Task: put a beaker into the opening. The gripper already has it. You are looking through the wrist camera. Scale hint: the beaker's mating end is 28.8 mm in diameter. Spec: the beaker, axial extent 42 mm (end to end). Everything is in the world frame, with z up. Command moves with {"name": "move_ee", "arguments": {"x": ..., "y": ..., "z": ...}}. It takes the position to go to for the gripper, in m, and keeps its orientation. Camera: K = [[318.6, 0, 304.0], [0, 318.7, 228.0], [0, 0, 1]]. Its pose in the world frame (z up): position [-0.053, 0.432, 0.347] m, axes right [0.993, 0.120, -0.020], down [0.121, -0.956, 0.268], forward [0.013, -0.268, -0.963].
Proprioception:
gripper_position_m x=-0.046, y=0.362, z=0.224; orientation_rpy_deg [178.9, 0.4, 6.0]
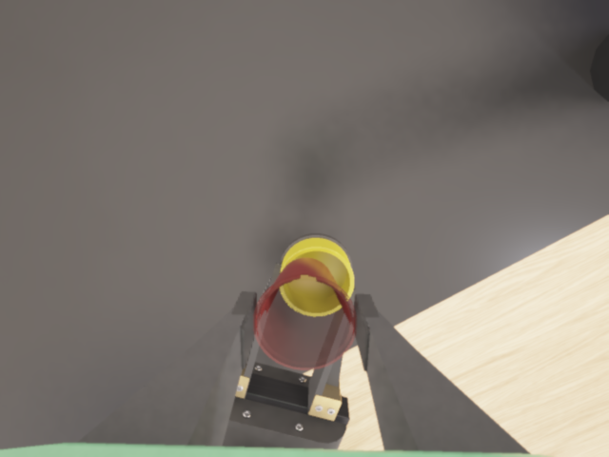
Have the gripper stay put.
{"name": "move_ee", "arguments": {"x": -0.046, "y": 0.362, "z": 0.224}}
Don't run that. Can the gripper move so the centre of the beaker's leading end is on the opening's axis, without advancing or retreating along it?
{"name": "move_ee", "arguments": {"x": -0.040, "y": 0.360, "z": 0.224}}
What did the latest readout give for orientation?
[178.9, 0.4, 6.0]
